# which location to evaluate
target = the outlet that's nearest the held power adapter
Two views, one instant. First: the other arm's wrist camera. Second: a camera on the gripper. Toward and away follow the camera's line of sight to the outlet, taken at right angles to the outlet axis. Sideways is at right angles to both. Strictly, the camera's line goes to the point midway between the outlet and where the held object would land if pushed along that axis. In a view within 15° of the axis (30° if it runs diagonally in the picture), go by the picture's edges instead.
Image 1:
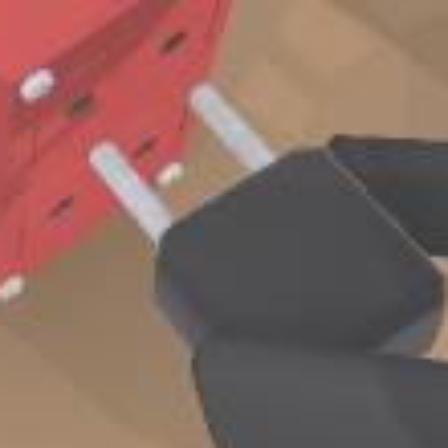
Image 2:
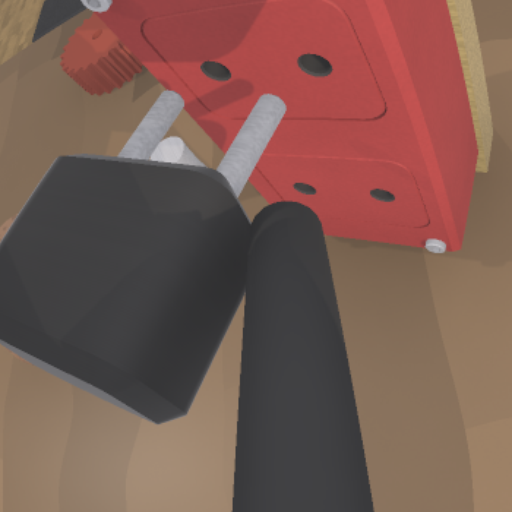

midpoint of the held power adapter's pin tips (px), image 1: [148, 120]
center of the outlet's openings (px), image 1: [127, 74]
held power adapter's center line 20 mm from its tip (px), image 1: [233, 218]
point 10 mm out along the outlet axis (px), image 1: [168, 123]
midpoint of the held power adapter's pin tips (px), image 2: [221, 99]
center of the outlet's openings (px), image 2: [262, 68]
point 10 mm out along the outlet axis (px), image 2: [243, 115]
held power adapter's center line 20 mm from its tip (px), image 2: [159, 197]
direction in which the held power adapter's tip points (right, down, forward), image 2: [0.40, -0.85, 0.35]
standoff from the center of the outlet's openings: 8.7 mm
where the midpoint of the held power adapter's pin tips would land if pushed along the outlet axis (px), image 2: [238, 58]
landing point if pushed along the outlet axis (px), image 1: [113, 77]
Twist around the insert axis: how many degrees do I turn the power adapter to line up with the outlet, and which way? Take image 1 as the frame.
3.7°, counterclockwise
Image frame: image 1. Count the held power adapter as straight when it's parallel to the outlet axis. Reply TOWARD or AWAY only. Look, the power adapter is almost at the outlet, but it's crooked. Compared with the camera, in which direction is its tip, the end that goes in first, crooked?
AWAY
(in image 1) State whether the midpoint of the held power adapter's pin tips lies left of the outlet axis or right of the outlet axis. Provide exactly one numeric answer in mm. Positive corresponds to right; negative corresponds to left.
-2.0
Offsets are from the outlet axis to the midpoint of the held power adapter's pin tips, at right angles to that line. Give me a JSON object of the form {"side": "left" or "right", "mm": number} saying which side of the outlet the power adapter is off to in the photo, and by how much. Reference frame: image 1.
{"side": "left", "mm": 2.0}
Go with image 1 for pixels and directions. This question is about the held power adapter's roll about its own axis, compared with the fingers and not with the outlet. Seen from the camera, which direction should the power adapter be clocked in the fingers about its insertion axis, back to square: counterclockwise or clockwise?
clockwise
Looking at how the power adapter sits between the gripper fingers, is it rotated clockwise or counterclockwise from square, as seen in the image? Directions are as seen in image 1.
Counterclockwise
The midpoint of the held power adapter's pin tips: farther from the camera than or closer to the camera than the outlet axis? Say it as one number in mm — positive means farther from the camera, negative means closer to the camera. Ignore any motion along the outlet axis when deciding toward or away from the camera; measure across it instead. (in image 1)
-3.7
